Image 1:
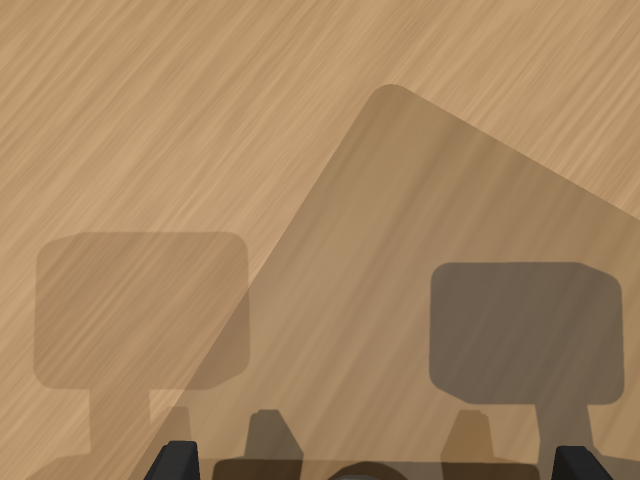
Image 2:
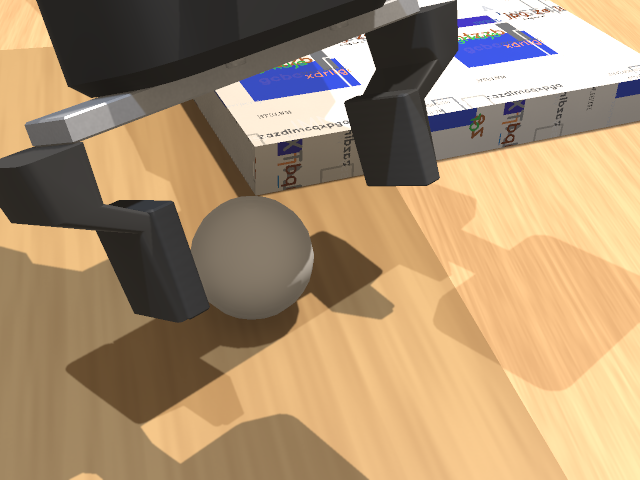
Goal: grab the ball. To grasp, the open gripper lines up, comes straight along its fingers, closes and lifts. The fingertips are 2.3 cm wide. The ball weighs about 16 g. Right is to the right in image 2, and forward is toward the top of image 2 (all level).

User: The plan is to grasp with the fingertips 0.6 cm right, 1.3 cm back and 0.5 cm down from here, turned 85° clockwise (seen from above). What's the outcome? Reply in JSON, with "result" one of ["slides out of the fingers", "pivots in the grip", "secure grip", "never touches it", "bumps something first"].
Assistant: {"result": "bumps something first"}
